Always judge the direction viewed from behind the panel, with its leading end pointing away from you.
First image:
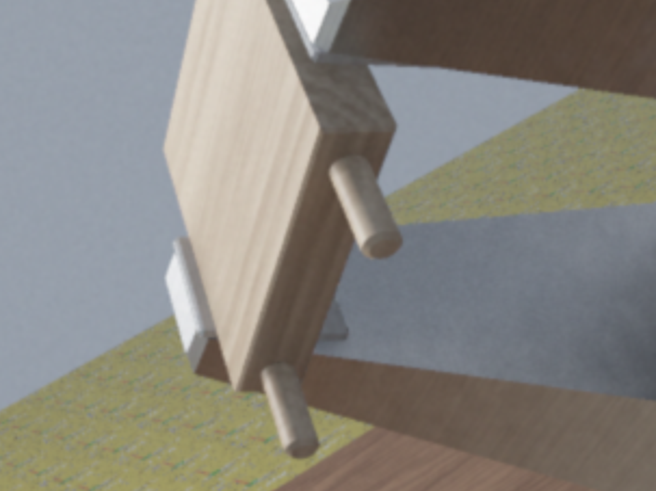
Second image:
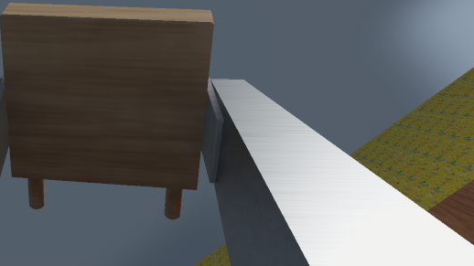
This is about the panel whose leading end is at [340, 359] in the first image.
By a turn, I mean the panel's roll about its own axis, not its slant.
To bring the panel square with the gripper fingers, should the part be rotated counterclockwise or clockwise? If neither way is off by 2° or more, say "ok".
Counterclockwise
